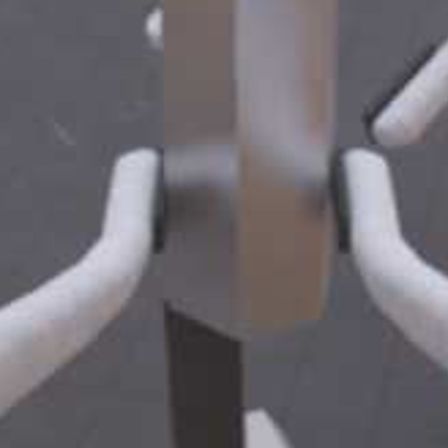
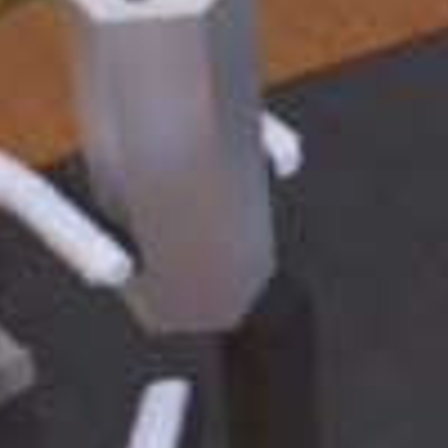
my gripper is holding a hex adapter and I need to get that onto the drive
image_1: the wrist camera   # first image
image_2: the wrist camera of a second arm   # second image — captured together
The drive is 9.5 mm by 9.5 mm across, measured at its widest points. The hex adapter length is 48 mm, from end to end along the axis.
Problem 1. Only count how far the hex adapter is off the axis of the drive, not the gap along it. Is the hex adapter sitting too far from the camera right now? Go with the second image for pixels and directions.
Yes

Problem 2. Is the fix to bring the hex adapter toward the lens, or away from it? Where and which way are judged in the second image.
Toward the lens, 1.3 mm.

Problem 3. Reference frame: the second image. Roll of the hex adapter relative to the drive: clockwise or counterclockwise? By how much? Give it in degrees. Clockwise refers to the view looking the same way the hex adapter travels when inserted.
clockwise, 8°

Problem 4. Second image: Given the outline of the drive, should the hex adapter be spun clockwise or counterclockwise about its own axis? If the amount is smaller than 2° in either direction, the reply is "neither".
counterclockwise

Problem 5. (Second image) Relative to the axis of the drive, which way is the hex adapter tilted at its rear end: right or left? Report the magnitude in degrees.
left, 1°

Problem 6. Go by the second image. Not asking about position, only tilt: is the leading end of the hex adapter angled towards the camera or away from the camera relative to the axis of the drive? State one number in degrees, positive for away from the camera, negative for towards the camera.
1

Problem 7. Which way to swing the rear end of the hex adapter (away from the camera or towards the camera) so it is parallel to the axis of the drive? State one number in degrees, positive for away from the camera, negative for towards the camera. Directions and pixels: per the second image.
1
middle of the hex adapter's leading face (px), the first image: (251, 289)
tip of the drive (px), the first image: (202, 277)
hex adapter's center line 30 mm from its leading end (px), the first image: (251, 64)
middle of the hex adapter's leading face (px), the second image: (192, 278)
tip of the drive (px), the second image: (263, 292)
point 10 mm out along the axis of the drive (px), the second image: (259, 236)
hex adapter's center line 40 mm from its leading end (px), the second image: (158, 24)
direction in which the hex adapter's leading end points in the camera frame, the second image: [0.00, 0.66, 0.75]
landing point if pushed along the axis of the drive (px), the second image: (194, 290)
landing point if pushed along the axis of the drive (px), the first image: (251, 305)

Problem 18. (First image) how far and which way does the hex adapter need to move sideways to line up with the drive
5.9 mm left

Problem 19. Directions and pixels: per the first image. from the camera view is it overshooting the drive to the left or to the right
to the right
